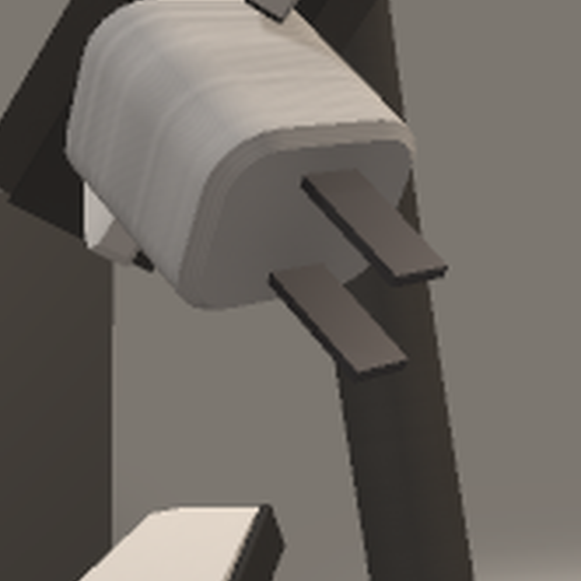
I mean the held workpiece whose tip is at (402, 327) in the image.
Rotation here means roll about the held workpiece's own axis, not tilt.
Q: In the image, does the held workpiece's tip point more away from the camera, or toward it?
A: toward
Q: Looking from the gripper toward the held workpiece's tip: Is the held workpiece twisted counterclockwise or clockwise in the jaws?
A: clockwise
